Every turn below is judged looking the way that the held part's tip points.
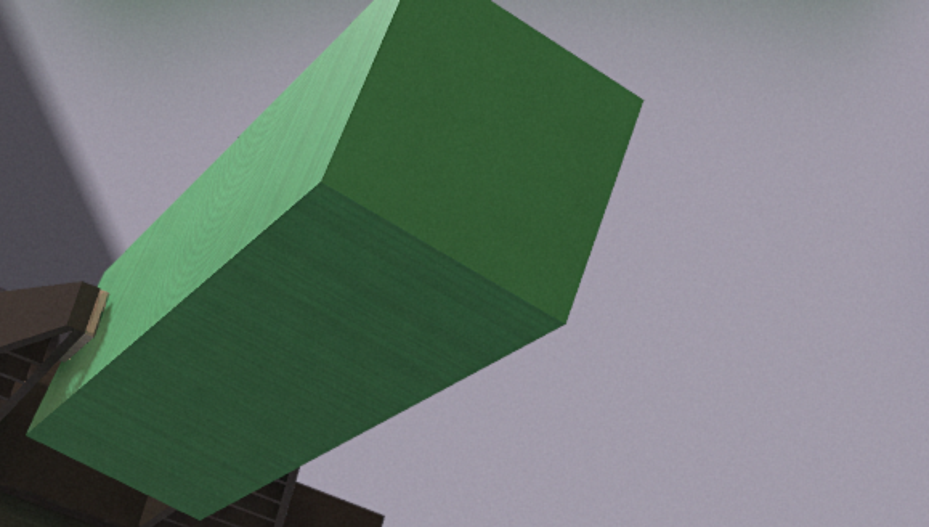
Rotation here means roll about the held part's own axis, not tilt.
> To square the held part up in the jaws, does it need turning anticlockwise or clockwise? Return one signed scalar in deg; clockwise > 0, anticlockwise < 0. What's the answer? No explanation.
+6.0
